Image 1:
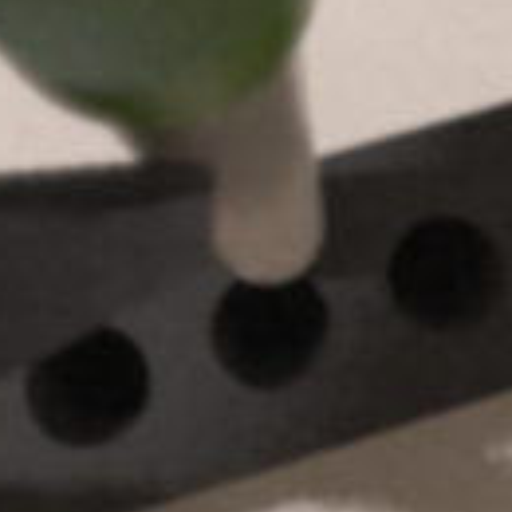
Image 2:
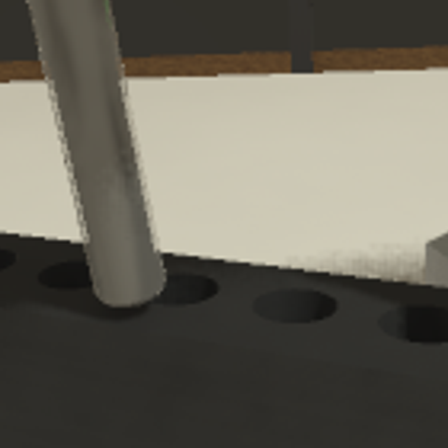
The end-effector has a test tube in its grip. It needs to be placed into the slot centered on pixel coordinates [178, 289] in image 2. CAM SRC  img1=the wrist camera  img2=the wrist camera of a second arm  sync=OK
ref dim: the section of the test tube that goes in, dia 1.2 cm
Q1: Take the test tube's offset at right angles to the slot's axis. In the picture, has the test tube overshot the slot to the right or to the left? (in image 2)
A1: It has overshot to the left.
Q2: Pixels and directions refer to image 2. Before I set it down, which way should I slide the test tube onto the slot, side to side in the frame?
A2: Right
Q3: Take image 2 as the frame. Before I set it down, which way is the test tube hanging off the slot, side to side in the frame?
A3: Left
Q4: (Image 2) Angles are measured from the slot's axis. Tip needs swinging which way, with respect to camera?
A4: Toward the camera.
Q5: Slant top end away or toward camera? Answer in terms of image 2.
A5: away
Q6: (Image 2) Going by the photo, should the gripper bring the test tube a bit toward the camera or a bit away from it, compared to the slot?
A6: A bit away from the camera, 8 mm.
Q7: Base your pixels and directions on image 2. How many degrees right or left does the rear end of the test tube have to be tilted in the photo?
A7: 7° right.
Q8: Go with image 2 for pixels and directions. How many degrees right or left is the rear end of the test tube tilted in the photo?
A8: 7° left.
